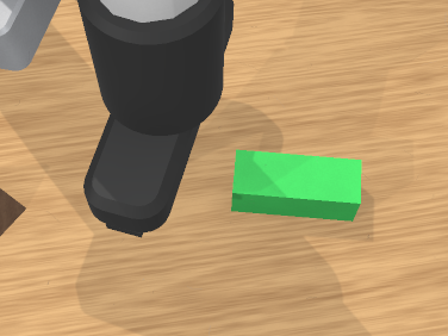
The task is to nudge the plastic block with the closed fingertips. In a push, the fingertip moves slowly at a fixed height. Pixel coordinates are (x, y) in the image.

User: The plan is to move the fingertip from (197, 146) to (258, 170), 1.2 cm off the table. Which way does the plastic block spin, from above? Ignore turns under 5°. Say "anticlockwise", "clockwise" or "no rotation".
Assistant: no rotation

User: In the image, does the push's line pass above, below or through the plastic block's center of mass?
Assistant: Through it

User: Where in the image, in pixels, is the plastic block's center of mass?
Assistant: (295, 185)
